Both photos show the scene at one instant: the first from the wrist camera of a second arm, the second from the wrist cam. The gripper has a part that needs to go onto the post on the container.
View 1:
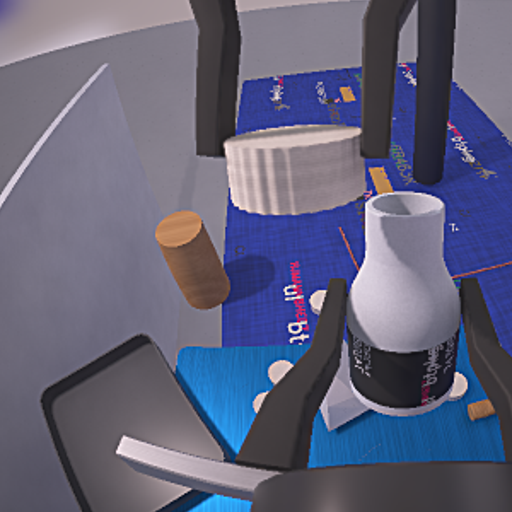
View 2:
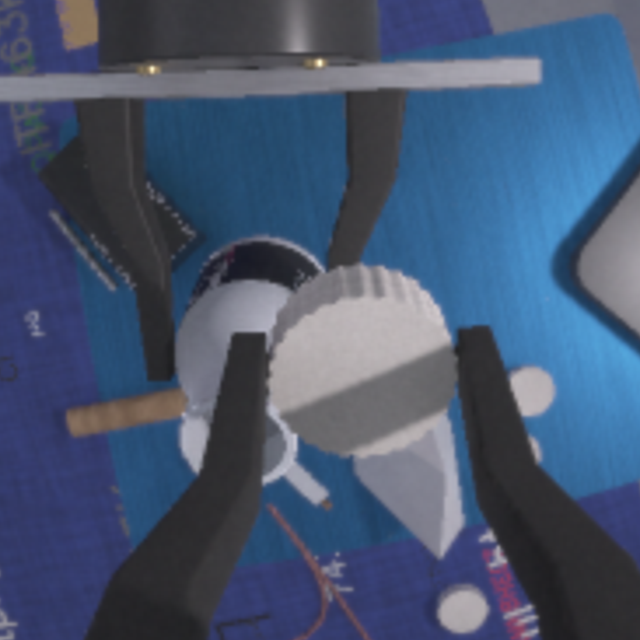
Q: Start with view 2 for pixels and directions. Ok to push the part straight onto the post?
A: No. Tilt the part's rear end 2° to the left, pivoting on its leading end. Shift the part 19.9 mm to the left and 30.9 mm further from the camera. Then guide it straight on.
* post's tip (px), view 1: [404, 203]
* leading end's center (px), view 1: [298, 191]
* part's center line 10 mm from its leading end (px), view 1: [294, 145]
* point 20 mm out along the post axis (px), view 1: [405, 133]
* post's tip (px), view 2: [237, 443]
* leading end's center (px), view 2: [358, 344]
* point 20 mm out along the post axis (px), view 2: [226, 507]
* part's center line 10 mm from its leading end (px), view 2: [363, 374]
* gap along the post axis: 12.3 mm
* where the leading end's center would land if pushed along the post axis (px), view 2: [356, 312]
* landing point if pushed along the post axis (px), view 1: [302, 244]

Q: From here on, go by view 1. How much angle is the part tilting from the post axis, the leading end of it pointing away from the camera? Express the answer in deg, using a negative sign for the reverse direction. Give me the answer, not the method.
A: 0
